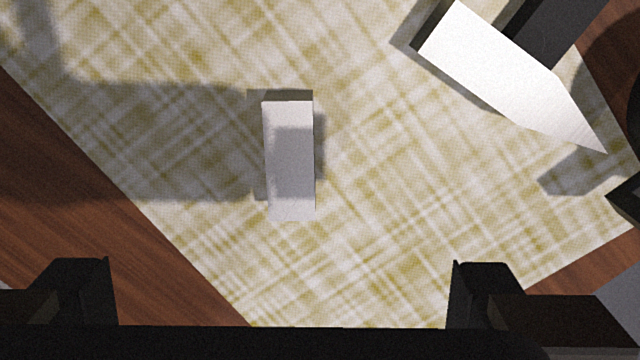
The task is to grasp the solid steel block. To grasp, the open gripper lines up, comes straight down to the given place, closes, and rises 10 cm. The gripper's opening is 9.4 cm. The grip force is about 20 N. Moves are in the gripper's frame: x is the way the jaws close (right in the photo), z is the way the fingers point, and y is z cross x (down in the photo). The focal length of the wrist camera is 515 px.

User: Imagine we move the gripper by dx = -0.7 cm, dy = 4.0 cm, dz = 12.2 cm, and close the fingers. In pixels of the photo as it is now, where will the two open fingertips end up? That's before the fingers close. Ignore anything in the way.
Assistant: [196, 223] and [373, 225]

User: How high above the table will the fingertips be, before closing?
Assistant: 0.4 cm

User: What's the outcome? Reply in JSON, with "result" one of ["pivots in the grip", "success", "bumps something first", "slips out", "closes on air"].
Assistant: {"result": "slips out"}

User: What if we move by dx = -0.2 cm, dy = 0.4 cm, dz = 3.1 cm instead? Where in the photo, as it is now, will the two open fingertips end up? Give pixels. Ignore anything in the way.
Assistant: [143, 249] and [419, 252]

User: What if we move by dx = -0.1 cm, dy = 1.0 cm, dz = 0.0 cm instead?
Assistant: [114, 319] and [440, 323]

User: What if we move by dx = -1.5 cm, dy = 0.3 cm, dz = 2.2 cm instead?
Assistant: [95, 259] and [386, 262]

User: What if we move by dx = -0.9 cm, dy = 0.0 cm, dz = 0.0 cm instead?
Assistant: [82, 290] and [416, 294]

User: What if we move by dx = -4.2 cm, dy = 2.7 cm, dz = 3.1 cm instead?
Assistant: [39, 305] and [302, 308]

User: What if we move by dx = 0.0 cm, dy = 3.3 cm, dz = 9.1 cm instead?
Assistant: [196, 240] and [396, 243]

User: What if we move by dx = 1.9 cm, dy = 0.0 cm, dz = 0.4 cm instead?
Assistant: [184, 283] and [510, 286]
